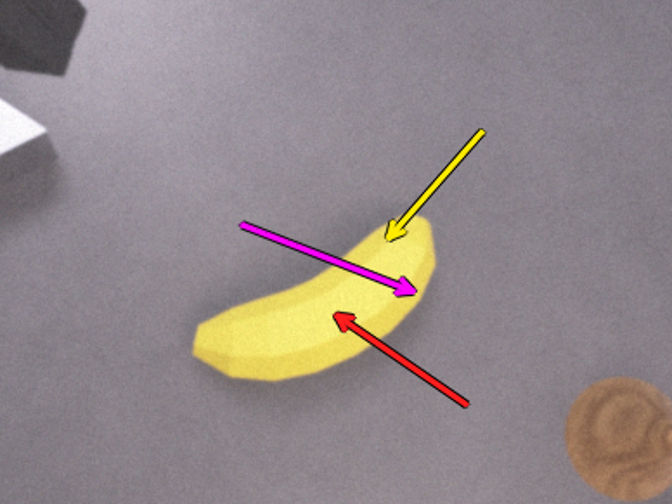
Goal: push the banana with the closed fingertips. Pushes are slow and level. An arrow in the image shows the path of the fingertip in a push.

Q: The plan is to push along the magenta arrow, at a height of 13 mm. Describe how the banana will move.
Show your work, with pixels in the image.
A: The push goes from (242, 225) to (412, 291).
In the image, it goes mostly right.
The center of mass is at (328, 308).
The push's line passes above the center of mass.
Pushing right, above the center of mass, turns it clockwise.
Answer: It slides, and turns clockwise by about 35° (seen from above).
